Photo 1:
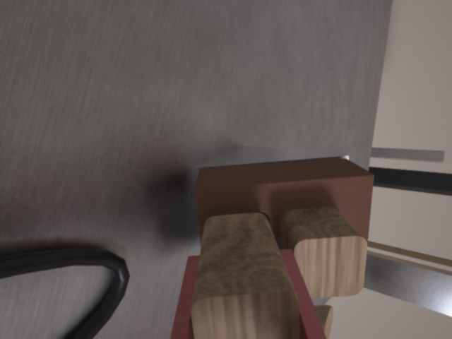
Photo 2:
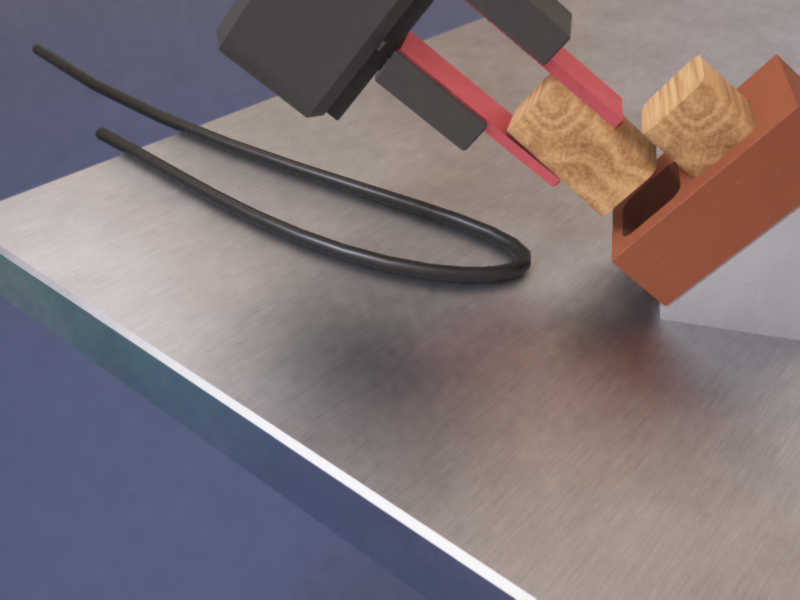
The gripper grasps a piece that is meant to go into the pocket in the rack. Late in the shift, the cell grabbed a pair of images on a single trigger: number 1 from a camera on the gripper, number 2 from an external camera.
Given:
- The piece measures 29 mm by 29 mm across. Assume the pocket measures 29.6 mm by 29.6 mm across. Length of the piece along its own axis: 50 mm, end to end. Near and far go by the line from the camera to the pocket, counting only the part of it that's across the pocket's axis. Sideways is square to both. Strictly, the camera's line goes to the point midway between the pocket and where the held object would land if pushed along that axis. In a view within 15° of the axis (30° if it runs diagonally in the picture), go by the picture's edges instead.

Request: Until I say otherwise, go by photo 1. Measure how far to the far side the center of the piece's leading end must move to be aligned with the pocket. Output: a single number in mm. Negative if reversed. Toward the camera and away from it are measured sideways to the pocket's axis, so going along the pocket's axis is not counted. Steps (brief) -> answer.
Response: Photo 1: tip at (237, 243), pocket at (241, 239)
Photo 2: tip at (628, 180), pocket at (650, 198)
Let g be the gap along the axis, d the offset away from photo 1's camera, and s the offset to the right in photo 1
s ≈ -1.9 mm
In photo 1 it looks 1.3 mm out along the axis: 0.54 g + 0.84 d + 0.01 s = 1.3
In photo 2 it looks 11.0 mm out along the axis: 0.94 g - 0.33 d - 0.11 s = 11.0
Solving: g = 9.8 mm, d = -4.7 mm
Answer: 4.7
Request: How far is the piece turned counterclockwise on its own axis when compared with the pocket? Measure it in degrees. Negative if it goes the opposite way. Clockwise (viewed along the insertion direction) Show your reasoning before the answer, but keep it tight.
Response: Across its tip, its midline runs from (206, 245) to (268, 240)
Matched to the pocket, that would run from (206, 245) to (268, 240)
So it's rolled about 0°
Answer: 0
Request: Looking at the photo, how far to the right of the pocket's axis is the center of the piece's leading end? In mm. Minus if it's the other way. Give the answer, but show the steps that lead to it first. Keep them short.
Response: Tip at (237, 243), pocket at (241, 239)
Gap along the axis ≈ 9.8 mm
Pushed straight in, it lands at (236, 232)
Its miss has a component of 3.7 px left
Scale that way ≈ 1.99 px/mm
Offset = 3.7 / 1.99 = 1.9 mm
Answer: -1.9
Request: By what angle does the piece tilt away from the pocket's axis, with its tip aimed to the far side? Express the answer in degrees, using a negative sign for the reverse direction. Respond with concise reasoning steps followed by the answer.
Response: Tip at (237, 243)
30 mm back along its center line: (242, 287)
If it were straight, that would be at (241, 291)
The difference has a component of 3.7 px to the near side
At about 2.32 px/mm, that's 3.7 / 2.32 = 1.6 mm
Its tail end leans asin(1.6 / 30) = 3° that way, so its tip points to the far side
Answer: 3
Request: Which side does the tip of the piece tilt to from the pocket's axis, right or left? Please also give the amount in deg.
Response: Left, 1°
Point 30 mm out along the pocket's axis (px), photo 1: (245, 282)
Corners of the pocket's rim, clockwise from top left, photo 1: (209, 215), (269, 211), (271, 262), (214, 266)
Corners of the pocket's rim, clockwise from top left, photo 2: (622, 204), (677, 157), (681, 191), (622, 240)
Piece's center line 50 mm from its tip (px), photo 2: (536, 96)
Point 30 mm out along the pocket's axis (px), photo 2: (594, 150)
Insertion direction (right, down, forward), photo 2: [0.78, 0.59, 0.21]
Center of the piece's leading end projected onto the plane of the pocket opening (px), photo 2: (646, 196)
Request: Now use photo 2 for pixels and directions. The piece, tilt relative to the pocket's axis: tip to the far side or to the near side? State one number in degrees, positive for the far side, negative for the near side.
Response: -3
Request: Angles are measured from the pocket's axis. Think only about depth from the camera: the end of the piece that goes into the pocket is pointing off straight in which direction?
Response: Toward the camera
